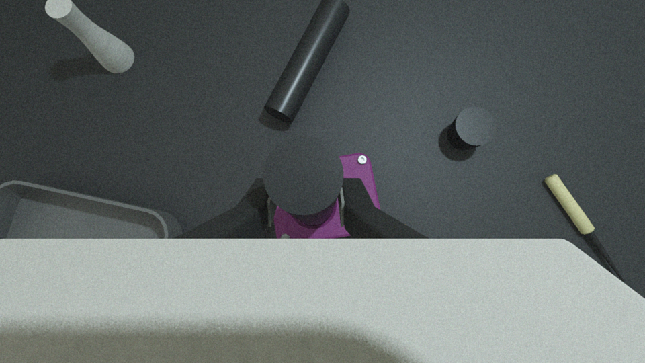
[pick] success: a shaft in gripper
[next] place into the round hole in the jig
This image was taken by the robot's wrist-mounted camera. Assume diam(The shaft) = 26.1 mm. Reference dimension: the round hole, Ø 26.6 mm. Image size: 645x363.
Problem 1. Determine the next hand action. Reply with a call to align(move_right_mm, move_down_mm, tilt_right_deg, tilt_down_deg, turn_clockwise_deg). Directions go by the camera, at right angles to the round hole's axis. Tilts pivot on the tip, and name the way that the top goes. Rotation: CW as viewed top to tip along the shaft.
align(-0.1, -0.2, 0, 0, 0)
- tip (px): (312, 204)
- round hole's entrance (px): (312, 204)
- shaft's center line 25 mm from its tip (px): (311, 200)
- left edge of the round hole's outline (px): (291, 204)
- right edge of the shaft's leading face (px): (333, 204)
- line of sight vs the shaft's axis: 5 degrees

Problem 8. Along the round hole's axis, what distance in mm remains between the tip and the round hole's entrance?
Hard to tell when looking along the axis: roughly 0 to 16 mm. A side view would settle it.
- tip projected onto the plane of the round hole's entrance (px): (312, 204)
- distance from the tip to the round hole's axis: 0.2 mm
